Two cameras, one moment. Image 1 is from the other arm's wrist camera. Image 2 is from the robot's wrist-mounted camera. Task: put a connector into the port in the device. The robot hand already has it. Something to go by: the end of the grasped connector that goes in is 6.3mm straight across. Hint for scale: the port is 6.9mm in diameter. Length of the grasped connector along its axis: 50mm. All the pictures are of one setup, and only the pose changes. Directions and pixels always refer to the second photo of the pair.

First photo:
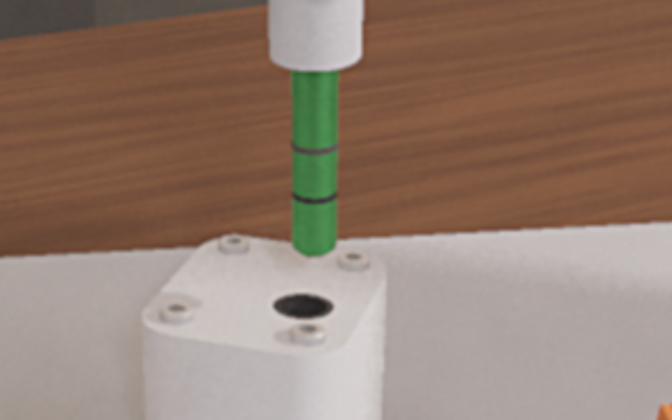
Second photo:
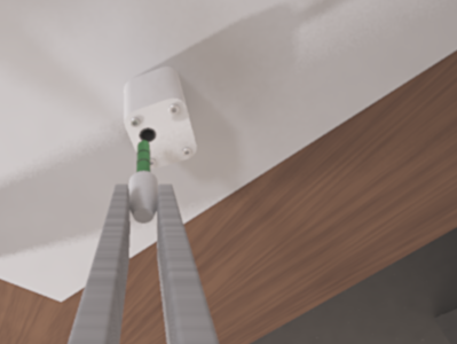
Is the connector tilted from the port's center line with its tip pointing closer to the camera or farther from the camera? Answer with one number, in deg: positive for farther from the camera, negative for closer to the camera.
+5
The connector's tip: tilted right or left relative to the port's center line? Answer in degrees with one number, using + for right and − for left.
+2

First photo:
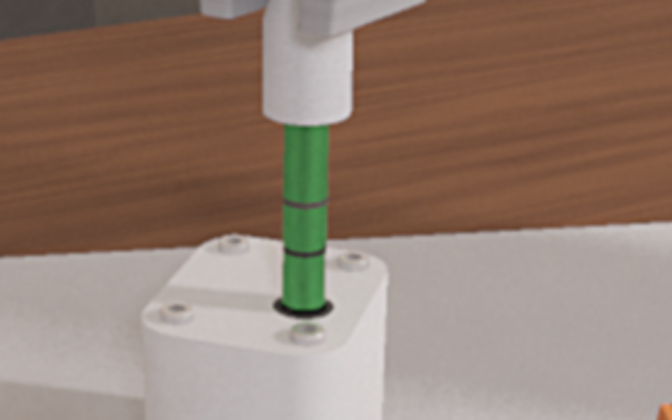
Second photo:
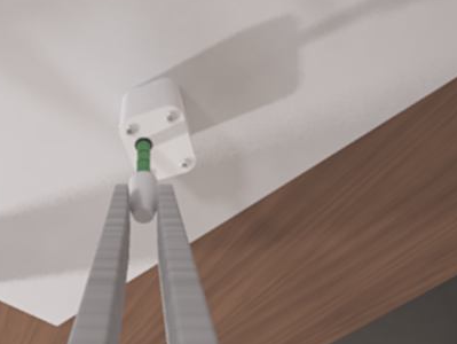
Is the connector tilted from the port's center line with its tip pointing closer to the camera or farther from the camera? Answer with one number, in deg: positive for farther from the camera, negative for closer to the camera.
0
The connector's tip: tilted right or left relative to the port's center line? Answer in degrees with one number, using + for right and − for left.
0

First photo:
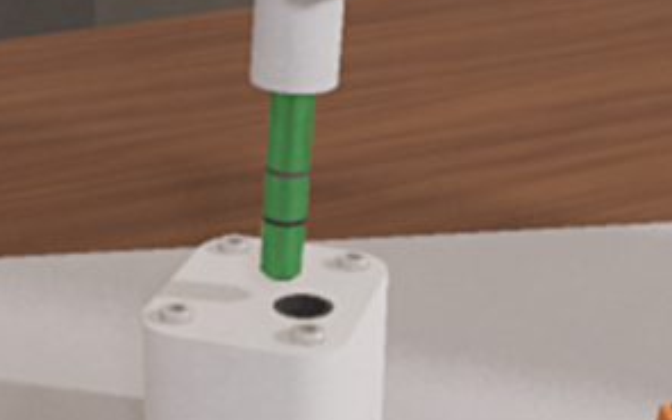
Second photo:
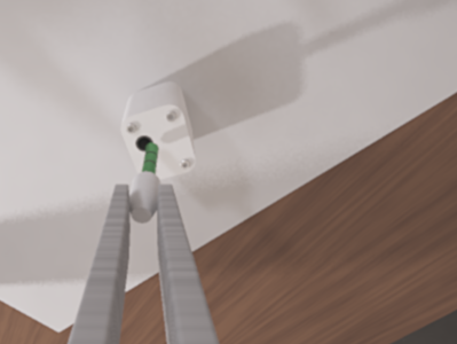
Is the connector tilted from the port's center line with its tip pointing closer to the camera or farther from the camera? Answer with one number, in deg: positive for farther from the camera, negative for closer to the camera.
-2
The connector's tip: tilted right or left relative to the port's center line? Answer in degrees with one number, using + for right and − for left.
+2

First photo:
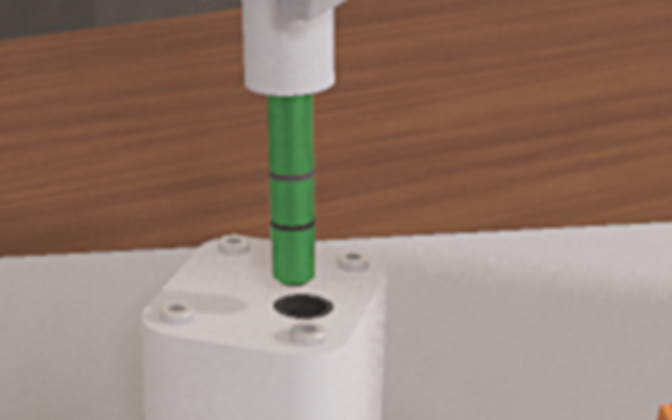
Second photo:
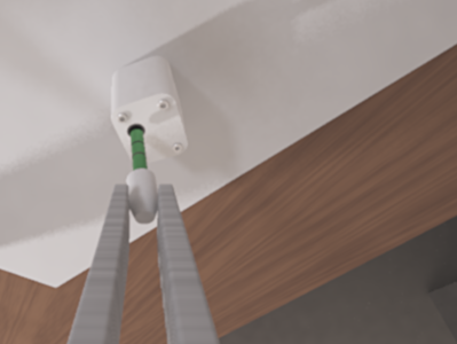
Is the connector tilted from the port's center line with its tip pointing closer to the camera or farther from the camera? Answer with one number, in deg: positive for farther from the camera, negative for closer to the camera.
+1
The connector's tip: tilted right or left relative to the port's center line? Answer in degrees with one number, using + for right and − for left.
-2

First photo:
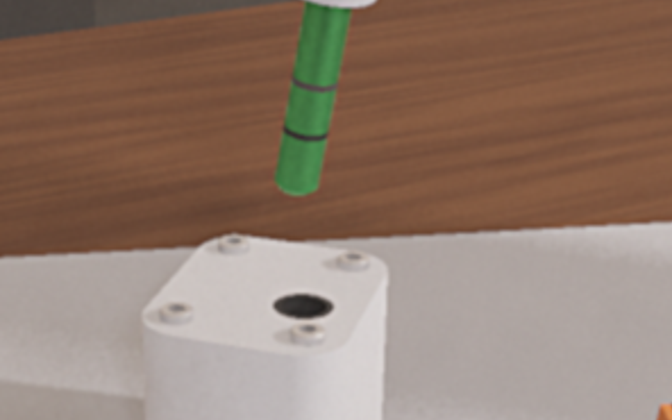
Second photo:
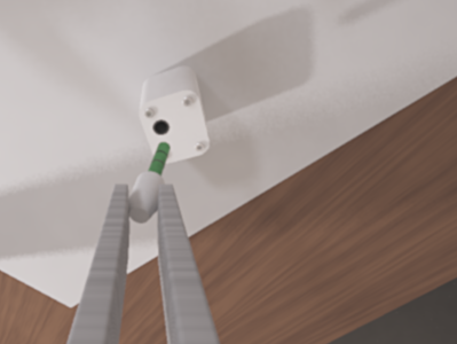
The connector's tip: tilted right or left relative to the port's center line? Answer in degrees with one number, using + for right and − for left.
+10
